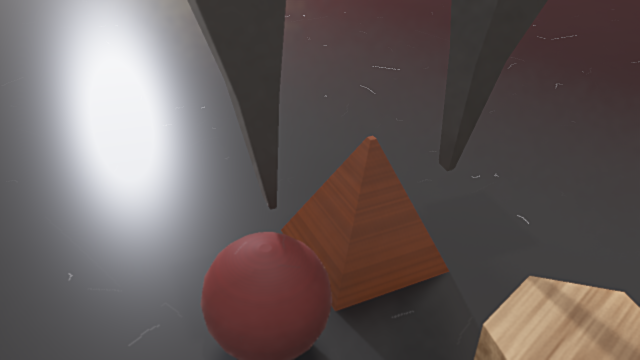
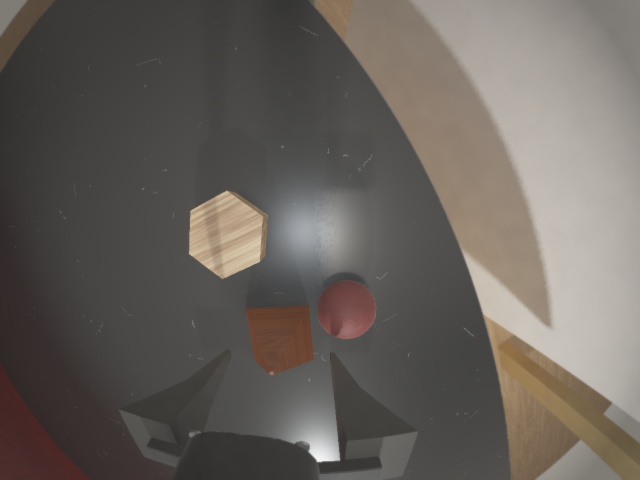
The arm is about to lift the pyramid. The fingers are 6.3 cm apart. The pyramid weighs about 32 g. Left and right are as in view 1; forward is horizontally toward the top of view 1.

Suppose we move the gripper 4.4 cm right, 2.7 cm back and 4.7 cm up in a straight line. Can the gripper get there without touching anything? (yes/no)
yes
